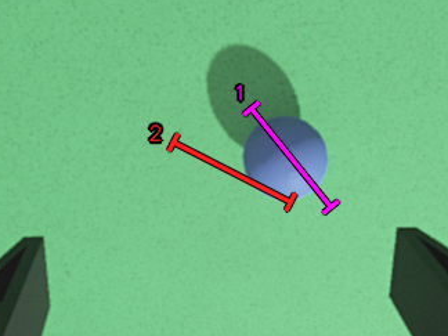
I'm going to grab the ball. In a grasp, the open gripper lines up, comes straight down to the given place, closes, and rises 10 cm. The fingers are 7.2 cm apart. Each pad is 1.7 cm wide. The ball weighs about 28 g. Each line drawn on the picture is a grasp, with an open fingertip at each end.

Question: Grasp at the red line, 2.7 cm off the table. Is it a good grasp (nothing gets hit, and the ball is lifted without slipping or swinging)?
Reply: No
